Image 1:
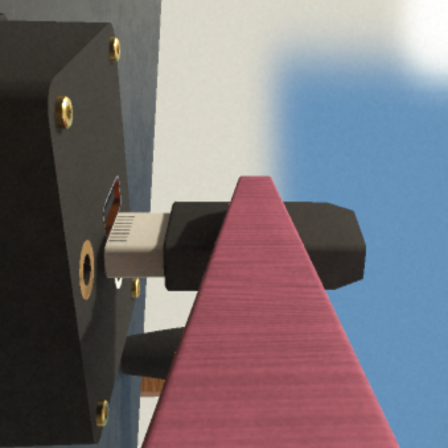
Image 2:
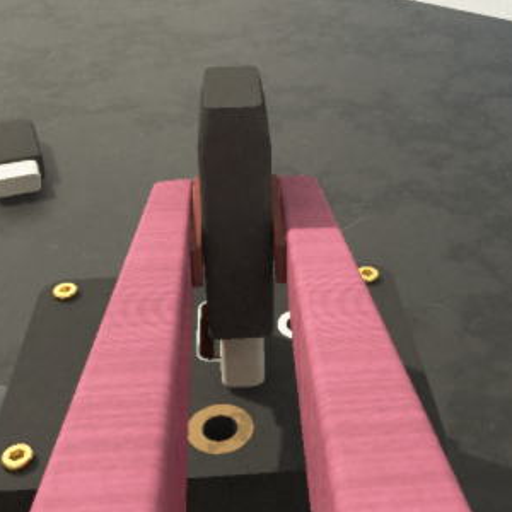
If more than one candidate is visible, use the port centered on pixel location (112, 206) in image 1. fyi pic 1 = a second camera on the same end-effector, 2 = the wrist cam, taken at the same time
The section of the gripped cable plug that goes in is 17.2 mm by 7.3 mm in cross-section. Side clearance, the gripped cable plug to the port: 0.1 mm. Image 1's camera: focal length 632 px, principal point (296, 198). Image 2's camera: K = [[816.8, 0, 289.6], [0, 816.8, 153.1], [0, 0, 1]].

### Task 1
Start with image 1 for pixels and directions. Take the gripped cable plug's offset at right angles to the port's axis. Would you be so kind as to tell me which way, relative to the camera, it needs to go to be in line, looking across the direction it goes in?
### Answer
Away from the camera
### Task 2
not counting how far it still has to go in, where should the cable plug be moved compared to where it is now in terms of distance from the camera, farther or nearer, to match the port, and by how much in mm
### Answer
farther, 6.2 mm
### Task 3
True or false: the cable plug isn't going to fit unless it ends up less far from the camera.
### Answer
False
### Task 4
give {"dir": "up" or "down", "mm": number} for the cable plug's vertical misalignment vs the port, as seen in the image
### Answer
{"dir": "down", "mm": 7.9}
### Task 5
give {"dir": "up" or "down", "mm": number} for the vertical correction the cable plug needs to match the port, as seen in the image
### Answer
{"dir": "up", "mm": 7.9}
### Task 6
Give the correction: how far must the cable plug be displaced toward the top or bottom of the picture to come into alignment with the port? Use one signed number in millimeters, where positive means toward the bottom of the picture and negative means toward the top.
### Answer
-7.9 mm
